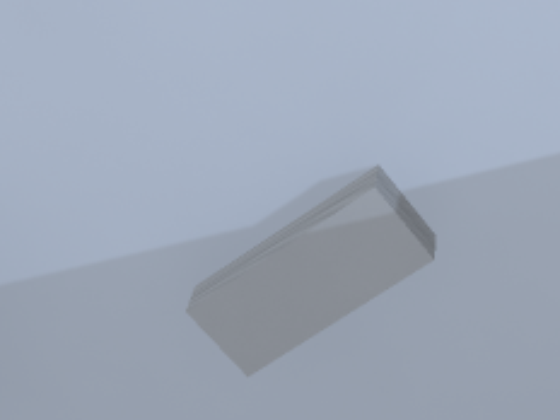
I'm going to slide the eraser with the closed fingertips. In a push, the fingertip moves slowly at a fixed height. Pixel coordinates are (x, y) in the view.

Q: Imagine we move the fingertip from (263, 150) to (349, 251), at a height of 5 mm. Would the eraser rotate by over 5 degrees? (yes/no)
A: yes
